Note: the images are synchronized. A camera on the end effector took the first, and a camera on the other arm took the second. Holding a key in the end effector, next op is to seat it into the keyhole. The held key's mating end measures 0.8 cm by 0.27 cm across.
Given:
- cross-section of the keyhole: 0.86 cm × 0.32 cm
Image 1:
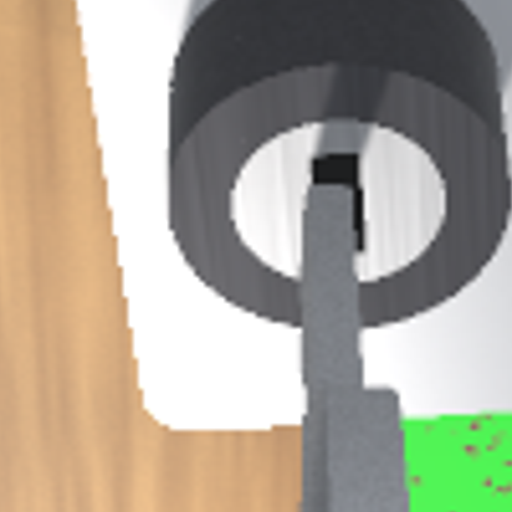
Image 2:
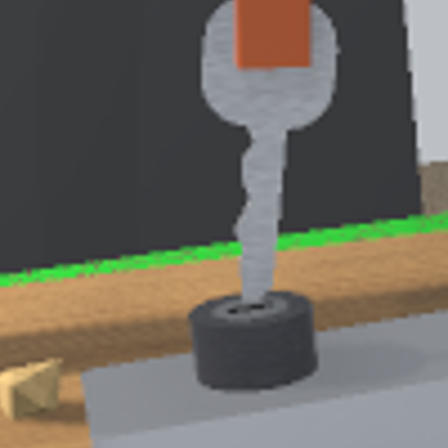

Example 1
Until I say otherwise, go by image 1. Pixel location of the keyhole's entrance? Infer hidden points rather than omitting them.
(338, 204)
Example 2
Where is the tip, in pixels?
(323, 216)
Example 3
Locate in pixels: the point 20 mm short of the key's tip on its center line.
(329, 384)
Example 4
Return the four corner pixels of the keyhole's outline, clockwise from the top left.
(309, 155), (359, 152), (367, 252), (318, 255)
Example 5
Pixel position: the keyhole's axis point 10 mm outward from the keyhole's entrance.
(342, 307)
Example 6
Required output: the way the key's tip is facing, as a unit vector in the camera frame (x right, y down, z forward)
[0.00, -0.54, 0.84]
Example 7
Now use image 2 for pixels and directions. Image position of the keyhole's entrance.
(250, 308)
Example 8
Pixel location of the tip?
(249, 299)
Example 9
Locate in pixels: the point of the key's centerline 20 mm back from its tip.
(258, 192)
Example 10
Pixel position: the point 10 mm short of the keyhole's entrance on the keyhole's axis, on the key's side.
(244, 255)
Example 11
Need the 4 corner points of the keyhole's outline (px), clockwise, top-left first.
(225, 309), (271, 302), (275, 306), (228, 314)
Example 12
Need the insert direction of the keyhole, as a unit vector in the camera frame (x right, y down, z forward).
[0.12, 0.96, 0.26]
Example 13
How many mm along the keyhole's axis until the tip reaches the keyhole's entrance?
1.3 mm
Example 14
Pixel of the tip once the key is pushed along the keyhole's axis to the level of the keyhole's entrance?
(249, 306)
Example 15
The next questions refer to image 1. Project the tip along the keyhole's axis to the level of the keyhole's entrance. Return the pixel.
(322, 204)
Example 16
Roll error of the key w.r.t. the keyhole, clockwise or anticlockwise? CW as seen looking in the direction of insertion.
Clockwise
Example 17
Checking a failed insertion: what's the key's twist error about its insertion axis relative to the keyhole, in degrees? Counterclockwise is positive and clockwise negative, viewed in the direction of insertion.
-10°
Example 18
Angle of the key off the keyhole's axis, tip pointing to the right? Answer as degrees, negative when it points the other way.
0
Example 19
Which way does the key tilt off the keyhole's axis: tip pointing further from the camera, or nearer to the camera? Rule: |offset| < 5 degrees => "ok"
Further
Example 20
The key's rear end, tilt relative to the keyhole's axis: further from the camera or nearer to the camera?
Nearer
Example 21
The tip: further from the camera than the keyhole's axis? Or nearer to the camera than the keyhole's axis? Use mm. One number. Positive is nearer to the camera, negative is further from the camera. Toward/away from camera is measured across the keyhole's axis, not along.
0.1
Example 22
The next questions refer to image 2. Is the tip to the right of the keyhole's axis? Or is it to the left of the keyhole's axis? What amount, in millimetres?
0.0 mm
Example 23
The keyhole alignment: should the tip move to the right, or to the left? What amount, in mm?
0.0 mm
